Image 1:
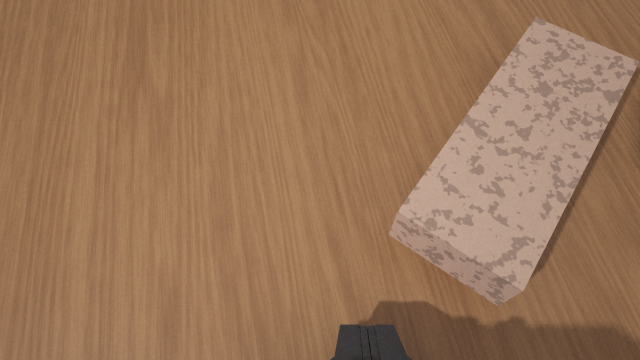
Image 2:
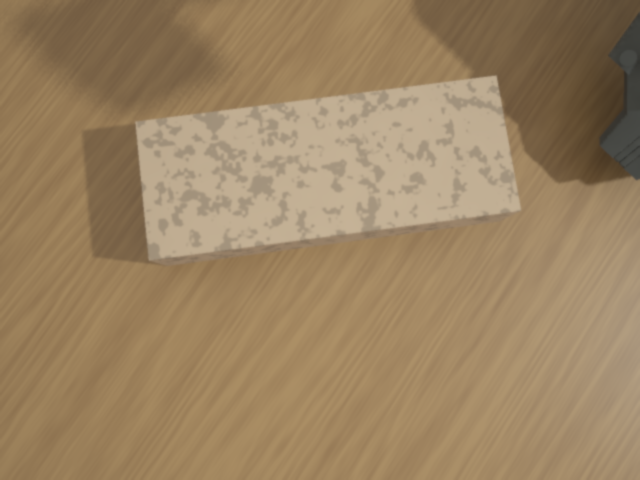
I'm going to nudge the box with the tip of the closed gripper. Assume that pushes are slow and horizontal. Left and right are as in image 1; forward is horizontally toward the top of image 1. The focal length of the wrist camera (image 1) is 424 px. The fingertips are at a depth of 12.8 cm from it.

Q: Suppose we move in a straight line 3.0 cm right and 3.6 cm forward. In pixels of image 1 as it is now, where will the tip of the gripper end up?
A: [449, 235]

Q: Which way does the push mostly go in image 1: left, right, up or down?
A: up

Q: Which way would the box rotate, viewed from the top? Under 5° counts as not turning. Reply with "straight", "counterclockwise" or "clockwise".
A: straight

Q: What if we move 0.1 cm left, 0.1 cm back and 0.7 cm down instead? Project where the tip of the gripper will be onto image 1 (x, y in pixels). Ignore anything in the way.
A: [360, 353]

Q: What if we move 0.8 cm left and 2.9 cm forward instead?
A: [335, 253]

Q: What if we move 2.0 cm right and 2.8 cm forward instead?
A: [422, 258]

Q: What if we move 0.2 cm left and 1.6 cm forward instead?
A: [355, 292]
